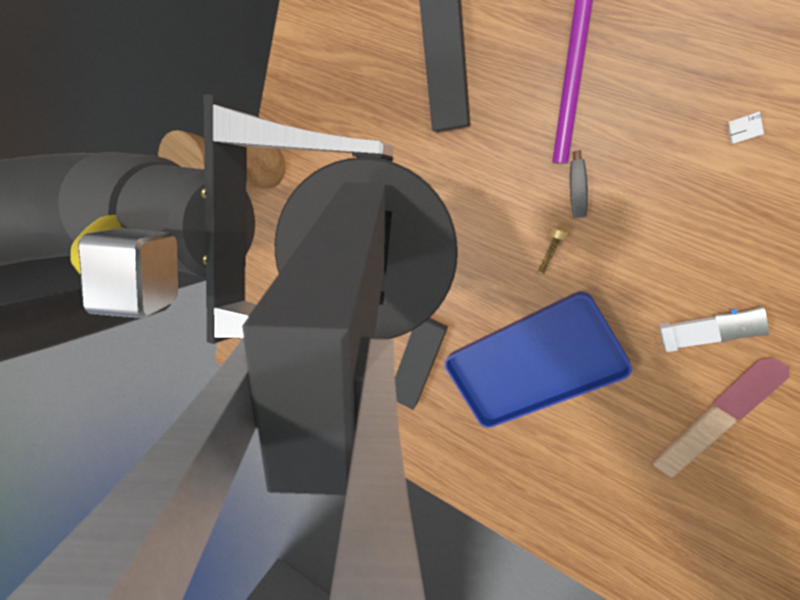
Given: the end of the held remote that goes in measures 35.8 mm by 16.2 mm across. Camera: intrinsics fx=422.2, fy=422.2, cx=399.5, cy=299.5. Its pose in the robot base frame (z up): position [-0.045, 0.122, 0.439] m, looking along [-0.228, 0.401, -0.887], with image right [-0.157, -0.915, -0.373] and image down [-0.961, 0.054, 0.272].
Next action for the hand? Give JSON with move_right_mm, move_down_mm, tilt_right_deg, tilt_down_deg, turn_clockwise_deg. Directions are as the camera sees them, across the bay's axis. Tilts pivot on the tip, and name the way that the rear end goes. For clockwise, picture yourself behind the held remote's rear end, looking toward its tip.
{"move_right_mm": -1.8, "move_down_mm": 13.5, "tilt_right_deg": -3, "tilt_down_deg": -12, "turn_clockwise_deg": 4}

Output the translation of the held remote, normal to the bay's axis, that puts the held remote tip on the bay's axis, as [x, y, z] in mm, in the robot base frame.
[-13.0, 3.7, 1.2]

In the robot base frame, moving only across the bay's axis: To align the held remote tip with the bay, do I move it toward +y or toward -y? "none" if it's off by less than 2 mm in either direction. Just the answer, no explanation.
+y

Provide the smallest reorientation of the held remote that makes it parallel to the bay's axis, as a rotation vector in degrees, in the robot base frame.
[-1, 12, 4]

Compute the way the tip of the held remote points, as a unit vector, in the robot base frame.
[0.21, 0.32, -0.92]

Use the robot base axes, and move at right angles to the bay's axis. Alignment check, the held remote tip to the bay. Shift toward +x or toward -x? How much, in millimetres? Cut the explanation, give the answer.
-x, 13 mm
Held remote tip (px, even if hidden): (365, 225)
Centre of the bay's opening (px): (363, 256)
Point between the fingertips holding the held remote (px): (322, 360)
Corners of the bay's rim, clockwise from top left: (341, 205), (392, 211), (383, 305), (335, 299)
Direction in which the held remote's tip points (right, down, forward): [0.02, -0.44, 0.90]
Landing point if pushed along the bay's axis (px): (366, 225)
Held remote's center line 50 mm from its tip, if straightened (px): (339, 237)
